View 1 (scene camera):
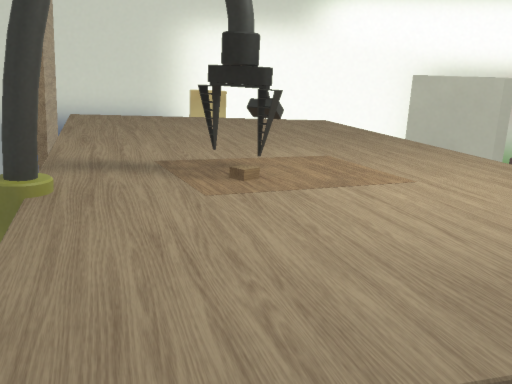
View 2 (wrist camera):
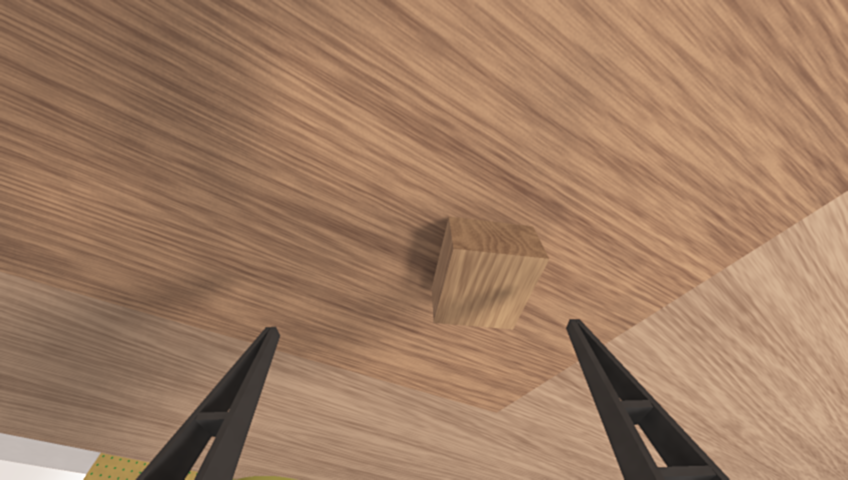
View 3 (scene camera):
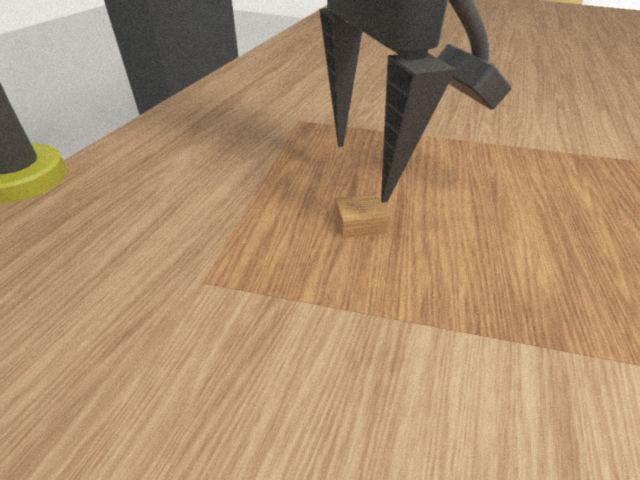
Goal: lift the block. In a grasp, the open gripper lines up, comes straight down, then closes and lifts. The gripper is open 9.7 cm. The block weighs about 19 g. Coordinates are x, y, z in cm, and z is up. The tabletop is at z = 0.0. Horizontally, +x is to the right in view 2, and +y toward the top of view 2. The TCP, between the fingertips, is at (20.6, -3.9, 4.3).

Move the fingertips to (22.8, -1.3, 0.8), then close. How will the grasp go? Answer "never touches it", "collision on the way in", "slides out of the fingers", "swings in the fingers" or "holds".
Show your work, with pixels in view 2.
Open fingertips: (349, 207) and (611, 201)
Their height above the table: 0.8 cm
Way in: clear.
Between the pads: nothing. They close 0.8 cm to the side of it.
Answer: never touches it

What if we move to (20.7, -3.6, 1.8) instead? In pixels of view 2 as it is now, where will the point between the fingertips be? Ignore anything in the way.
(426, 268)

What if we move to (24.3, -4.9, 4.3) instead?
(529, 341)

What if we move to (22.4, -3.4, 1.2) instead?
(467, 254)

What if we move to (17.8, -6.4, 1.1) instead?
(361, 304)

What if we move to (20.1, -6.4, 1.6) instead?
(412, 312)
